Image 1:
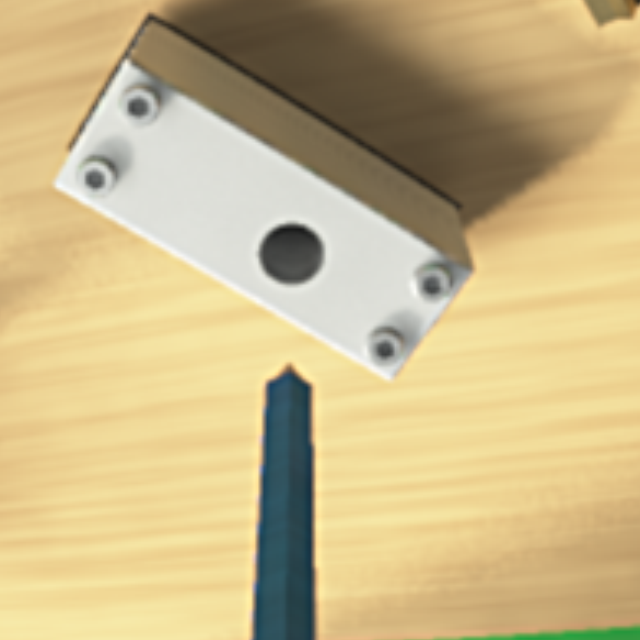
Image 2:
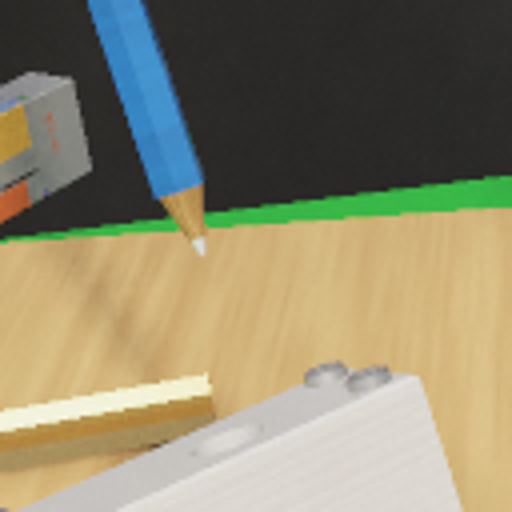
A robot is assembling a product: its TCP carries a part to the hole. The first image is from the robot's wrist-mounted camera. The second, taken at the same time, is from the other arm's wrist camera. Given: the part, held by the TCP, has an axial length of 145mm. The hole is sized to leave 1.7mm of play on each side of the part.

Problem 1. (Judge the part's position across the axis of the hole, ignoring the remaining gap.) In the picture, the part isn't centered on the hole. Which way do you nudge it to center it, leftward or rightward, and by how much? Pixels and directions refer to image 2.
Leftward, 5.4 mm

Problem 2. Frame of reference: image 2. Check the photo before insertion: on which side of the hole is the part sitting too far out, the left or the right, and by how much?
The right, 5.4 mm

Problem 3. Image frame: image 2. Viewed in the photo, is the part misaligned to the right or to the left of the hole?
Right

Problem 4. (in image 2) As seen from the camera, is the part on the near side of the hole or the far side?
near

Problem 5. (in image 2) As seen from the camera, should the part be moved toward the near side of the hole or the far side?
far
